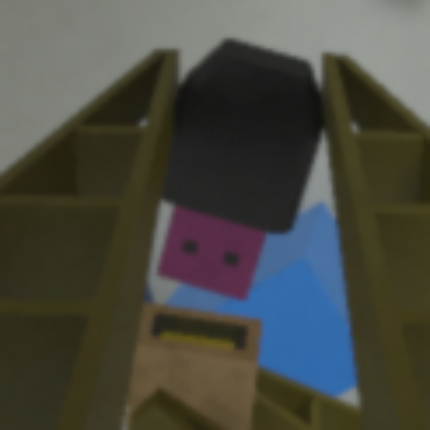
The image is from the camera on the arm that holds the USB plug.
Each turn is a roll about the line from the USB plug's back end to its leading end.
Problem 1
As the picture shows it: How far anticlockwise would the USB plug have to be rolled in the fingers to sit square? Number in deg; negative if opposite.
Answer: 7
